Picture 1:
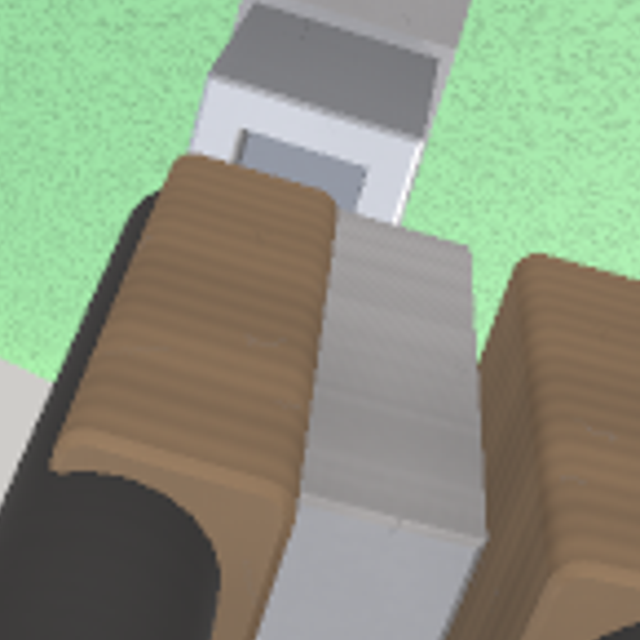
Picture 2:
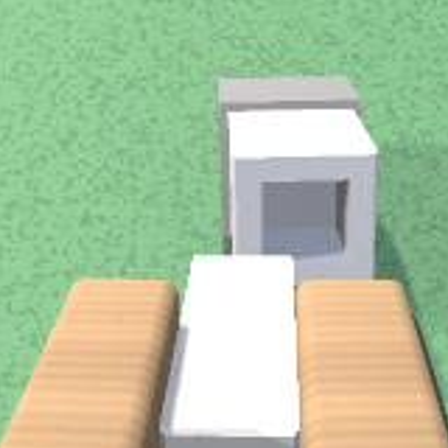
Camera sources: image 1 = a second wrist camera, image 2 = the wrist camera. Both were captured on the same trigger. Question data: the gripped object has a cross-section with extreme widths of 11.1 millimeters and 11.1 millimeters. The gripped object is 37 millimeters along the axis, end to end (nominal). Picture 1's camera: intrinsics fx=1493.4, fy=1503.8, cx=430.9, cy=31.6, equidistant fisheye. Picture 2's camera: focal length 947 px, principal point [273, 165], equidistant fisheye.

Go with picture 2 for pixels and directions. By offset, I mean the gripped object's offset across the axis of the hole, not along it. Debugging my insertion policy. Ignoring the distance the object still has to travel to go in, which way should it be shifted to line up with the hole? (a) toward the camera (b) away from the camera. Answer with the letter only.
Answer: a

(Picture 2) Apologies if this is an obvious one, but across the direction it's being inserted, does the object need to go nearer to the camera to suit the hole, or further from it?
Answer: nearer

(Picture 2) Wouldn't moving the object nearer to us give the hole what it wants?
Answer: Yes

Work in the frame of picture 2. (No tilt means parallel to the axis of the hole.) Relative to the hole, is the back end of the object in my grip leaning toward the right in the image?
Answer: No

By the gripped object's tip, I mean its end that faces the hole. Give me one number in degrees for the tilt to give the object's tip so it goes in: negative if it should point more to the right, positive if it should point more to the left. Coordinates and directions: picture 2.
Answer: +4°

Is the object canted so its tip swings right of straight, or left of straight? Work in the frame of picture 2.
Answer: Right

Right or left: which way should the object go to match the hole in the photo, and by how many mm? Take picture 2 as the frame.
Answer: Right, 9 mm

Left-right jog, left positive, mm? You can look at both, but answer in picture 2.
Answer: -9 mm
